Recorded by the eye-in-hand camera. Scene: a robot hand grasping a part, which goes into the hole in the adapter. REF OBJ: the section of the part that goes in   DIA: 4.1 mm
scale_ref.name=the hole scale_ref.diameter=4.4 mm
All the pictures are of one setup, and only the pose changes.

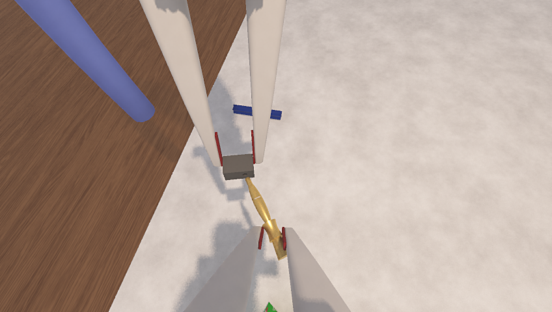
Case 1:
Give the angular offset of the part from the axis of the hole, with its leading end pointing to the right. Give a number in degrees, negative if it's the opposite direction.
-20
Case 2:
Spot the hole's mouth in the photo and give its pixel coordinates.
(245, 174)

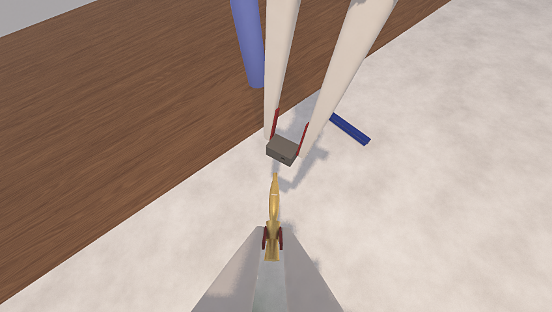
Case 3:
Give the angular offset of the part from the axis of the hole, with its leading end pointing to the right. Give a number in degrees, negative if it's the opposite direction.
-29
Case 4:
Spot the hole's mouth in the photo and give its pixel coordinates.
(282, 159)
